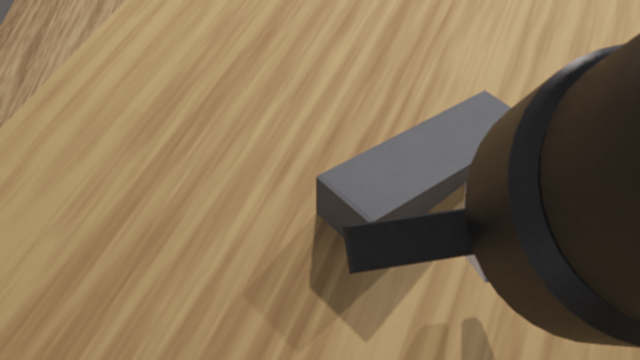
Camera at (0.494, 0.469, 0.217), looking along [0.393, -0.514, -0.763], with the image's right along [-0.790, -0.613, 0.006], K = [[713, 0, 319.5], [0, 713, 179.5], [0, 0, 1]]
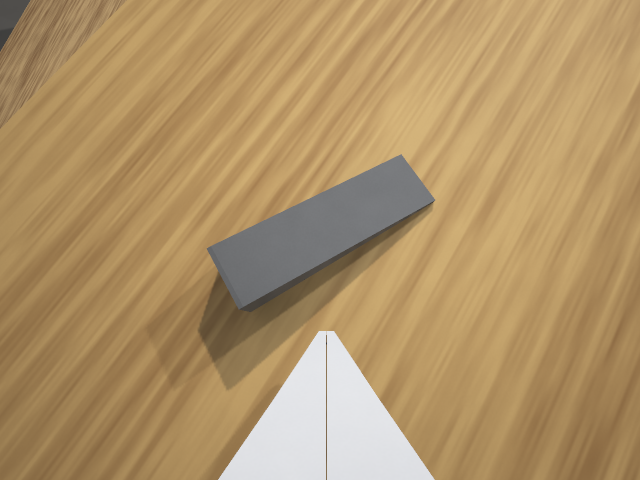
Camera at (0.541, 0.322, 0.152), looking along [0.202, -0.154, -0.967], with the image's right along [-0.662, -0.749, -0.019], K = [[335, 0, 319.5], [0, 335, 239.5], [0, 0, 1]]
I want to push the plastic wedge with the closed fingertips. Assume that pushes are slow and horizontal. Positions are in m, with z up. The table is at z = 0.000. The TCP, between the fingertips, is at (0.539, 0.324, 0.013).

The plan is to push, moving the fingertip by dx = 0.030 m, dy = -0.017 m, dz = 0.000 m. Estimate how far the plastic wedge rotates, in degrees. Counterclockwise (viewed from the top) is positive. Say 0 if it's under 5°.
0

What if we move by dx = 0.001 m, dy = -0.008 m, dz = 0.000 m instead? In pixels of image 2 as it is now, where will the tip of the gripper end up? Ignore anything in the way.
(339, 320)

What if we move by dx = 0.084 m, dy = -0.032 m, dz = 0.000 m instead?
(258, 149)
